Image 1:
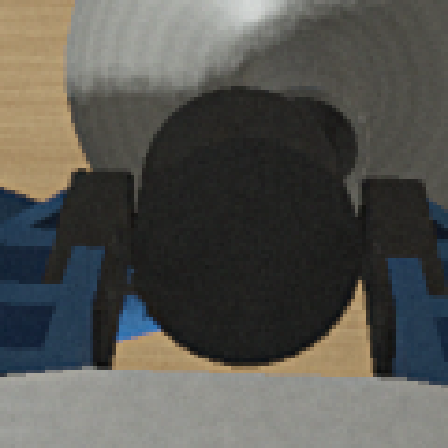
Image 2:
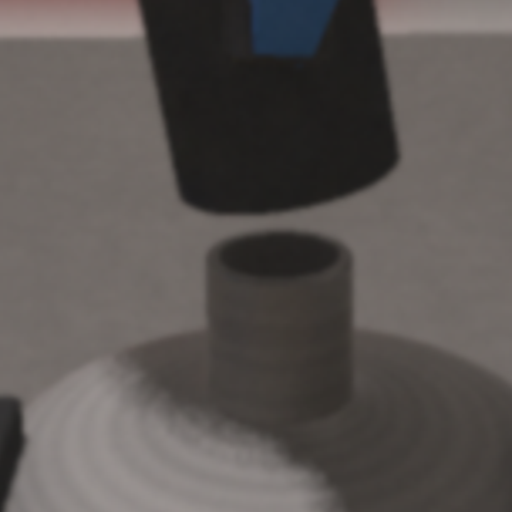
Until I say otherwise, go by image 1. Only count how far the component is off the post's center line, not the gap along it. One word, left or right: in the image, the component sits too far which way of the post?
left
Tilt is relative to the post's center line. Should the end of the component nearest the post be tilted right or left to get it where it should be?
right
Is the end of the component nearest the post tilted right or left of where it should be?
left
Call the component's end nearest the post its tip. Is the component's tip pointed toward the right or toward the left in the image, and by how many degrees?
Toward the left, 3°
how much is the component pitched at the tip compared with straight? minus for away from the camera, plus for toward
-9°
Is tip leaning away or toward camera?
away
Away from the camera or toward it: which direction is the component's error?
Toward the camera.
